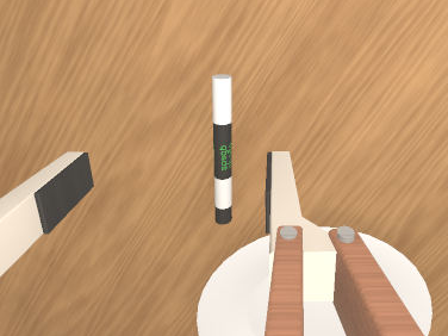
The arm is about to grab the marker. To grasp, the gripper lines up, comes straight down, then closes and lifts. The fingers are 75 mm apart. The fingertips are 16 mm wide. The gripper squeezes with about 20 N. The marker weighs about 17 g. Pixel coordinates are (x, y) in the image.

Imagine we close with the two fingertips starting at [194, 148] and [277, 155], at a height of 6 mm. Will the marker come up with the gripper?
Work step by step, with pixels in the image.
Way in: clear.
The fingers overlap it by 10 mm from their tips.
Width at the pads: 15 mm
Once gripped, the pads press on it head-on.
Weight: about 17 g
Center of mass: [222, 152], 1 mm horizontally from the middle of where it's gripped
The pads can hold that.
Answer: Yes
